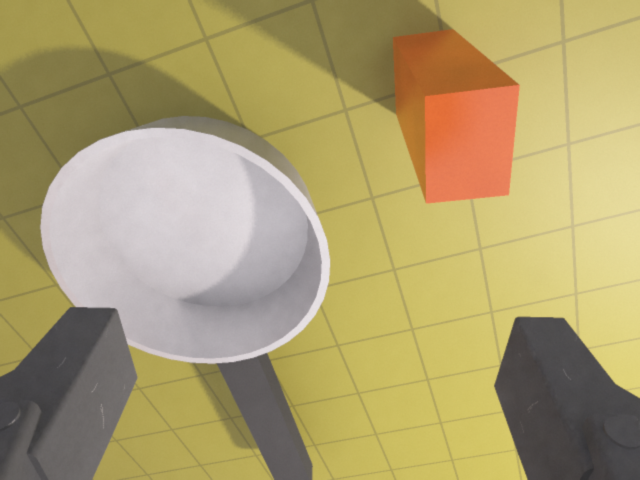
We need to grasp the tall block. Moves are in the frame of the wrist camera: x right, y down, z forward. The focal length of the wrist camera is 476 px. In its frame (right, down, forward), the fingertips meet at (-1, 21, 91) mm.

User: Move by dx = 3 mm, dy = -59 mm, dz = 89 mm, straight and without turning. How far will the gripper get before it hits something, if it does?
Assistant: About 56 mm

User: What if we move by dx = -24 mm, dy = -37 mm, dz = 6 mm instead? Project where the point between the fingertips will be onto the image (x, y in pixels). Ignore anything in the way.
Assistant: (196, 164)

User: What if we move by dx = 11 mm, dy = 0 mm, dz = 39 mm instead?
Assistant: (357, 316)

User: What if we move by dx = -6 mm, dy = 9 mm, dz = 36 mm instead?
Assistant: (293, 352)

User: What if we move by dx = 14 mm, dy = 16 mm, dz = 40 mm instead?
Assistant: (366, 375)

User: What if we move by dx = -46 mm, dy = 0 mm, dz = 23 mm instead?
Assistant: (124, 328)
